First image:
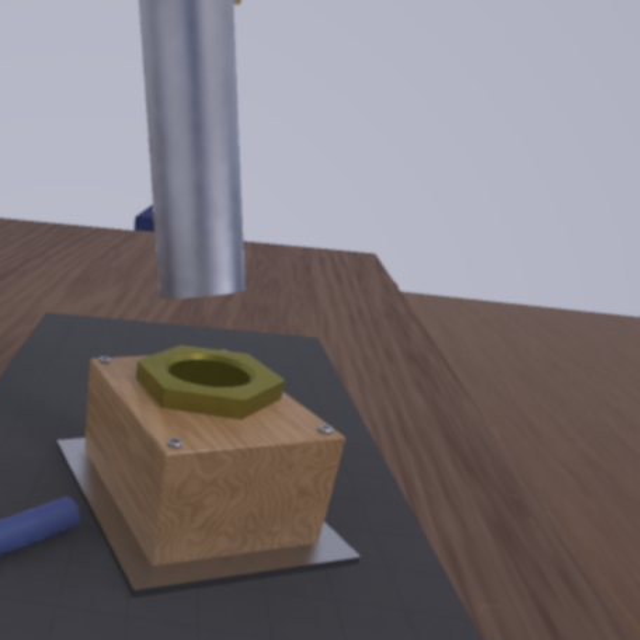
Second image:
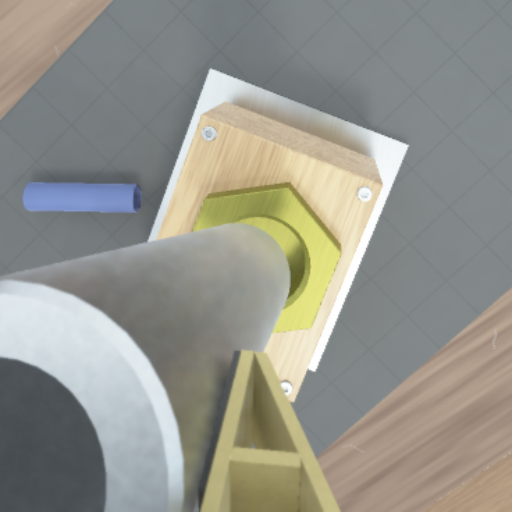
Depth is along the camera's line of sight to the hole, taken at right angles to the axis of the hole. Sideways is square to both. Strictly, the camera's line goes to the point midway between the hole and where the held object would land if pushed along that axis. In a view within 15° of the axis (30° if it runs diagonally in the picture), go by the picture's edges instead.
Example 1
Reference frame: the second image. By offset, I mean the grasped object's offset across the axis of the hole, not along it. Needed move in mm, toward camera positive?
-6 mm
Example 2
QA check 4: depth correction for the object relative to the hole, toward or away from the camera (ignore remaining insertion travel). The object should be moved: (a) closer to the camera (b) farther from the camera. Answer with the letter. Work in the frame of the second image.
b
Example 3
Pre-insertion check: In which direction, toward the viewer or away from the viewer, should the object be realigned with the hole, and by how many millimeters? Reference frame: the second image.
Away from the viewer, 6 mm
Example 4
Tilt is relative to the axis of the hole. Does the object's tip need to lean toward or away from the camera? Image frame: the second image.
It needs to lean toward the camera.
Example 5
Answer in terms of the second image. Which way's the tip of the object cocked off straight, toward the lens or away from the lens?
Away
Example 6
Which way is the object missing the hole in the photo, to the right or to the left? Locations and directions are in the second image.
It's missing it to the left.
